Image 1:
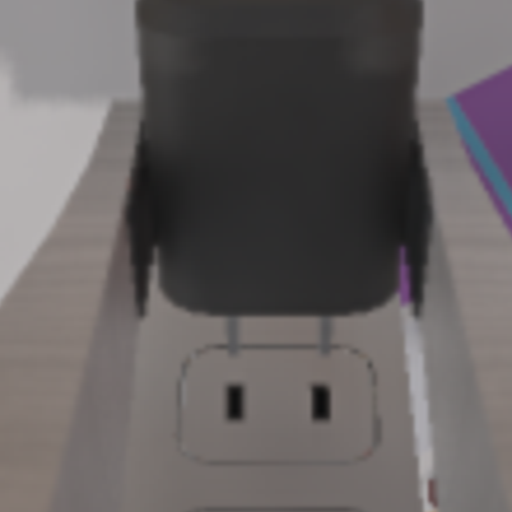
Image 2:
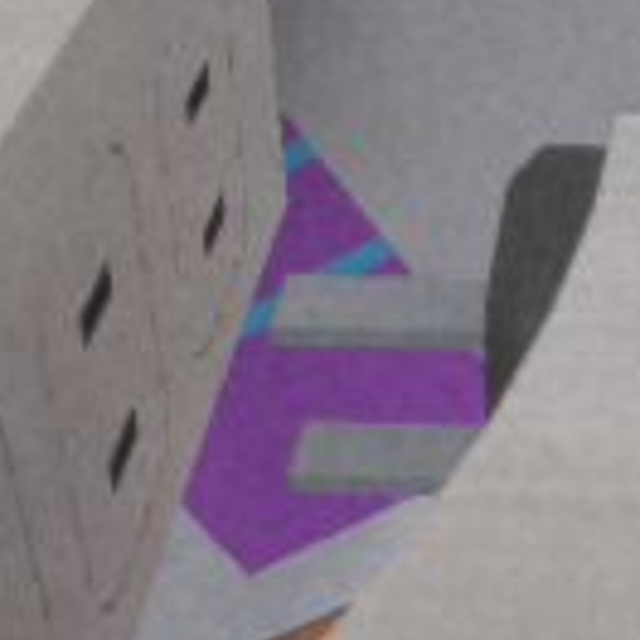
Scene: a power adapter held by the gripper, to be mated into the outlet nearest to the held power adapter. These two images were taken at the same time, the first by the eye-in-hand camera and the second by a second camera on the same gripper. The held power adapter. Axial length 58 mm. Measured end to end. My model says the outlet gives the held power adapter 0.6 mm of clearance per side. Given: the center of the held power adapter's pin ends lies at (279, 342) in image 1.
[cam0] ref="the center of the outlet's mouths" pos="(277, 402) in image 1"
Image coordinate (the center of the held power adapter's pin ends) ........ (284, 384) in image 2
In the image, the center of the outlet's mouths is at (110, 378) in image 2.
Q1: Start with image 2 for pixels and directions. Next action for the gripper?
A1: It's lined up and straight, so guide it straight in.
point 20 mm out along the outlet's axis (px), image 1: (277, 305)
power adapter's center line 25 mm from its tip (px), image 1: (279, 202)
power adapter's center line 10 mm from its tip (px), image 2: (426, 387)
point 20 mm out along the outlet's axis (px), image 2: (386, 385)
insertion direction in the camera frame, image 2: [-1.00, -0.03, -0.02]
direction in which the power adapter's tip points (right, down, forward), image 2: [-1.00, -0.03, -0.02]
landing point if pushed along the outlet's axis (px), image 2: (111, 380)
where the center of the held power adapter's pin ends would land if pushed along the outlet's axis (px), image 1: (279, 401)
